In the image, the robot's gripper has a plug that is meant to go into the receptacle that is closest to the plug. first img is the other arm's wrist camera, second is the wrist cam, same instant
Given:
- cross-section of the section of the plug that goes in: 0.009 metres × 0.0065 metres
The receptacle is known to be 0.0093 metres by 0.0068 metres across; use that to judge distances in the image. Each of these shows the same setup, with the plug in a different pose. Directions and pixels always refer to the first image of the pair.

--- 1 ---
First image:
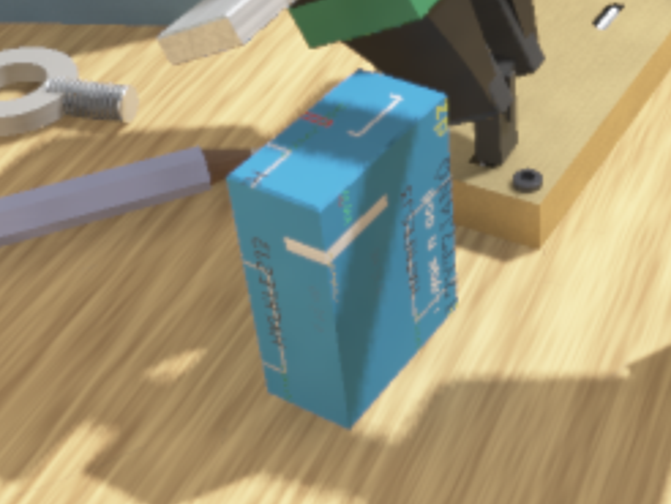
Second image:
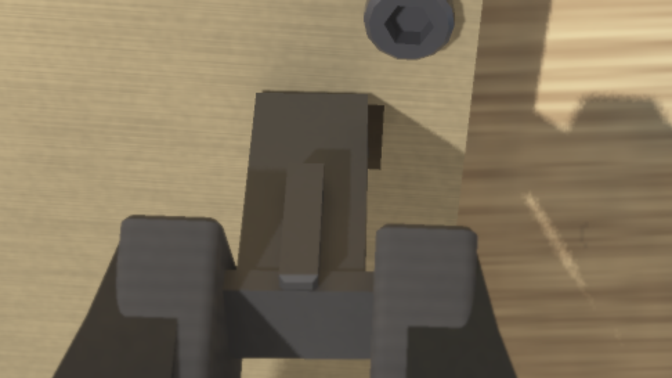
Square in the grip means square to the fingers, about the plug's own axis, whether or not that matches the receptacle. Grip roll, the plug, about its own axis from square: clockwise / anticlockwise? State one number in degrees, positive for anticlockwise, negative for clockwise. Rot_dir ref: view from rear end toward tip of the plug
0.0

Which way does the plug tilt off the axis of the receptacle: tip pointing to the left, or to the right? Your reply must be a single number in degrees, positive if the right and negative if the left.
1.1

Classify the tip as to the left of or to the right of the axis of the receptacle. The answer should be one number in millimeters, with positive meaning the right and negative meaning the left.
1.7

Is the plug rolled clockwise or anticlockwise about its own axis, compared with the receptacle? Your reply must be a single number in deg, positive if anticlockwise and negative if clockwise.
2.2

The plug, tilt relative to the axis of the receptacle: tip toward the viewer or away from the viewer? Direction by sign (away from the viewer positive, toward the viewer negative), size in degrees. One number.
1.5

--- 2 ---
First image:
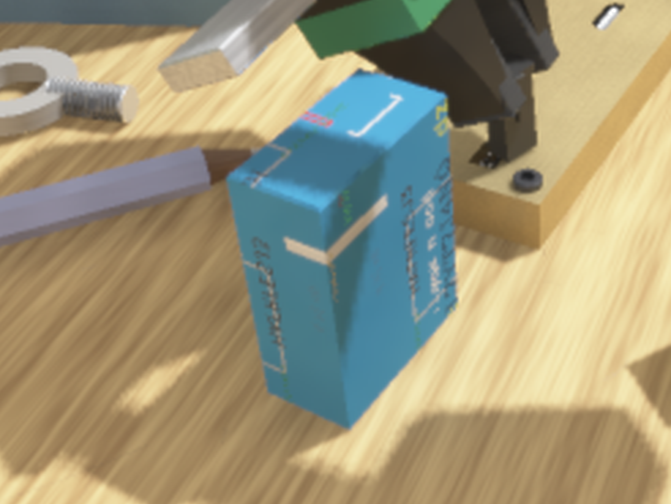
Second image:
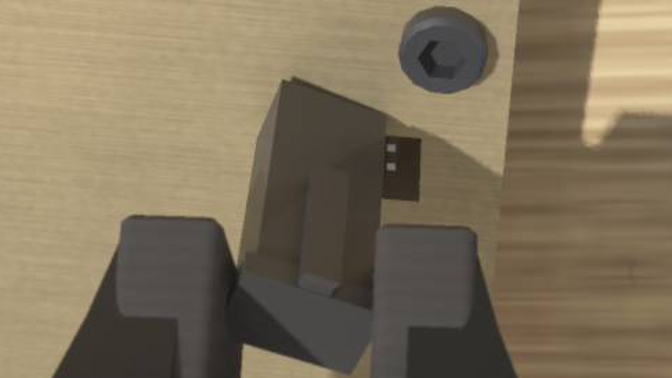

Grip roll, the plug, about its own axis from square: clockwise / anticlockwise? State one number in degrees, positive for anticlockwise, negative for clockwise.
-21.5

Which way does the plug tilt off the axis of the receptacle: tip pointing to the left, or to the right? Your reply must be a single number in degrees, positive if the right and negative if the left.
3.5

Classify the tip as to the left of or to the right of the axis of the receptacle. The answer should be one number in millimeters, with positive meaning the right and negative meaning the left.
5.5

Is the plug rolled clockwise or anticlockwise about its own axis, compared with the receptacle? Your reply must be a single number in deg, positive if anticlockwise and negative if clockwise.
-21.5

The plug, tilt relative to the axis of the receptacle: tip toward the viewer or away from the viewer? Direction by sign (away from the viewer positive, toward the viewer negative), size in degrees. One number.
3.3

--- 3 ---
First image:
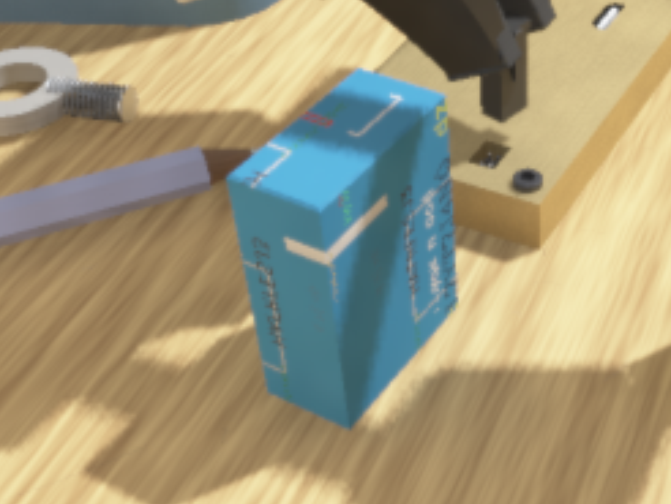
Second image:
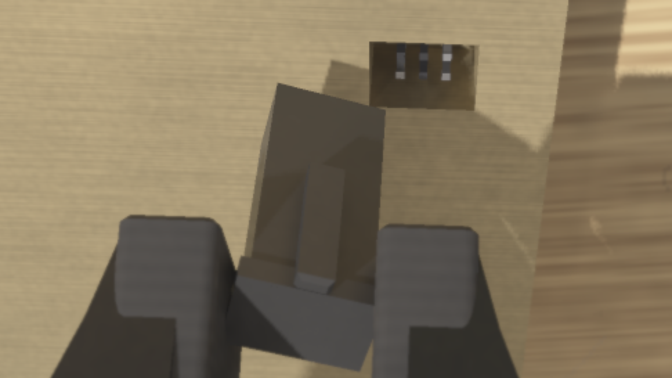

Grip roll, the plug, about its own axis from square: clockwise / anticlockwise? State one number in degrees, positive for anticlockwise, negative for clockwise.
-14.9

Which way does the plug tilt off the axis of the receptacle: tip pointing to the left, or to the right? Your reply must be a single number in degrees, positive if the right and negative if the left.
0.0

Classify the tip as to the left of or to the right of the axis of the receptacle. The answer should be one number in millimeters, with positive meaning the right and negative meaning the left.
3.7

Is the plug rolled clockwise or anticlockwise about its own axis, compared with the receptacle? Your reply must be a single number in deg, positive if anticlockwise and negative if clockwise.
-14.9

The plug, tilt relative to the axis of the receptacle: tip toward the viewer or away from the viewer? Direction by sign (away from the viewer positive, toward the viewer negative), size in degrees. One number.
0.0

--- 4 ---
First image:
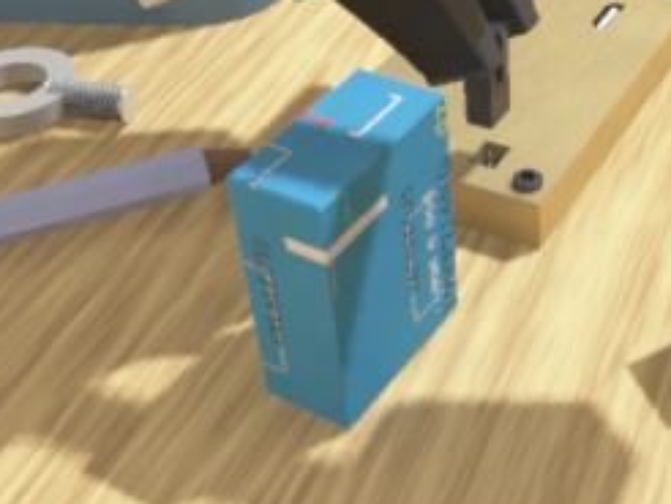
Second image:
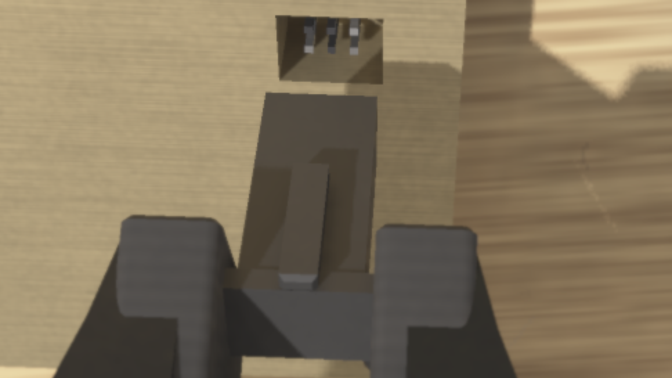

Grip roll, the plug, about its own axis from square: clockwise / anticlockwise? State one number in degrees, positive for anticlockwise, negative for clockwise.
0.0

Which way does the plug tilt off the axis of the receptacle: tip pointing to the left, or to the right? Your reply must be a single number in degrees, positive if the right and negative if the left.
0.5

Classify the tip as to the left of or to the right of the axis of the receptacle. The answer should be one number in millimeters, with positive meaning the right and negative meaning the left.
-0.1

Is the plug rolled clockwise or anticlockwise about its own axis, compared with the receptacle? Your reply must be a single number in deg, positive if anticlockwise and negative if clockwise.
0.0

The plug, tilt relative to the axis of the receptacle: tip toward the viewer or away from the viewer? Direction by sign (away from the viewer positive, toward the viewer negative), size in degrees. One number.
-0.4

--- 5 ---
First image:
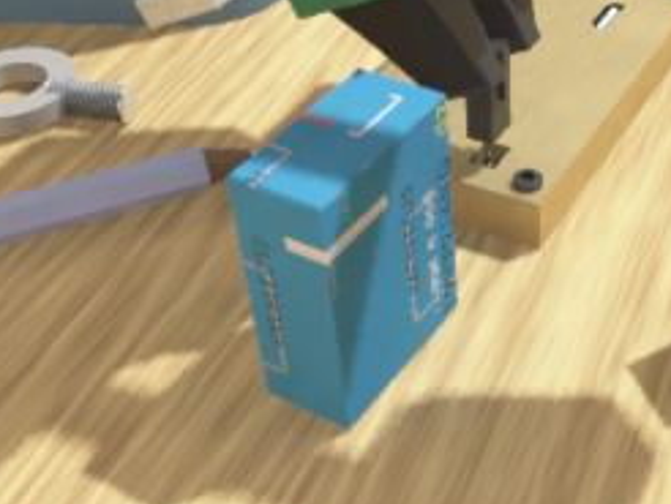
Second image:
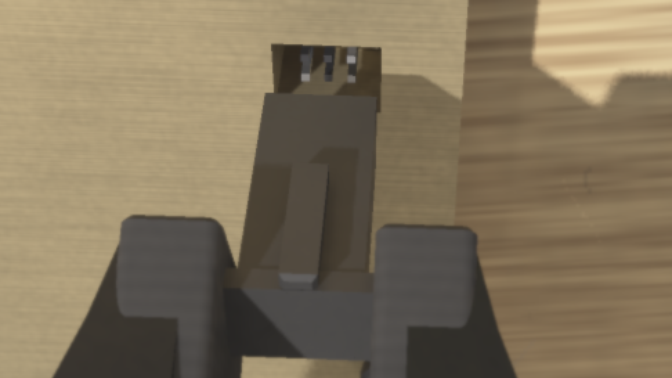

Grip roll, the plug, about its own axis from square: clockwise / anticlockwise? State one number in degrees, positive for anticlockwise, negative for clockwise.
0.0

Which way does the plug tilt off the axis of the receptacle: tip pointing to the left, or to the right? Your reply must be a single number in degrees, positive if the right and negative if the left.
0.0

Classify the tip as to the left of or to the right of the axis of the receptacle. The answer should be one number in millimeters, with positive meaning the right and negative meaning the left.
0.0

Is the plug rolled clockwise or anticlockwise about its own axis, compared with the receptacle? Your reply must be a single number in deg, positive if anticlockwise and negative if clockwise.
0.0

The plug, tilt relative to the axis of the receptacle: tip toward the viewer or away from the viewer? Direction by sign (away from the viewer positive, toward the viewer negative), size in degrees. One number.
0.0
